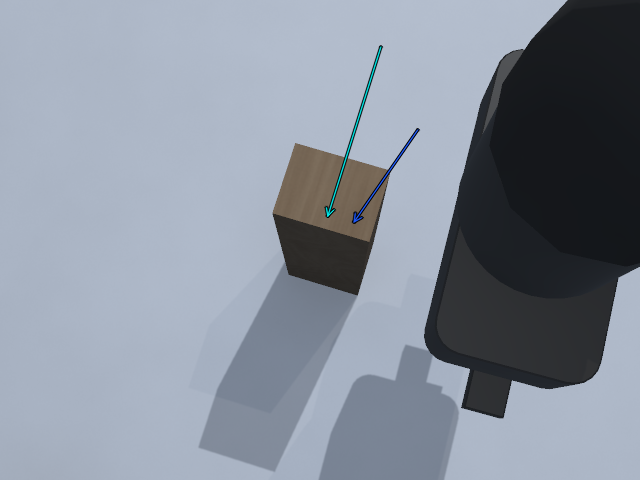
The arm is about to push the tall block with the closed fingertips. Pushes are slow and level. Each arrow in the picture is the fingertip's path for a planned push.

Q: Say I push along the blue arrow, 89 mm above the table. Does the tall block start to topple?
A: Yes
